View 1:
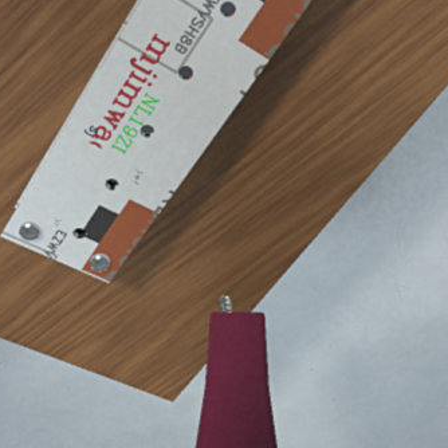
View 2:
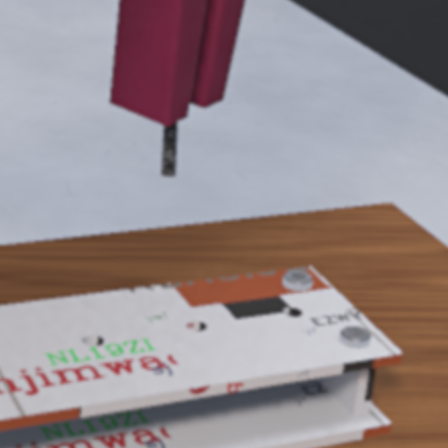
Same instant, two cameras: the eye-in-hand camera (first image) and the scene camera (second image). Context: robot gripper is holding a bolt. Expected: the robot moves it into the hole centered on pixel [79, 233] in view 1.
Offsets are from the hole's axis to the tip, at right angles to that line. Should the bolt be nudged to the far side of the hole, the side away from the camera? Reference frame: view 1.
No
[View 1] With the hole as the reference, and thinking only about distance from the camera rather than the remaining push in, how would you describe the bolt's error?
Further from the camera than the target
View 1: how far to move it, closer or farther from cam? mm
closer, 12 mm
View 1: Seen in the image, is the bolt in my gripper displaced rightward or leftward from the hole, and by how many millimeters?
Rightward, 39 mm
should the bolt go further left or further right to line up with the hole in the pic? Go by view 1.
further left
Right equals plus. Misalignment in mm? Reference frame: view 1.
39 mm
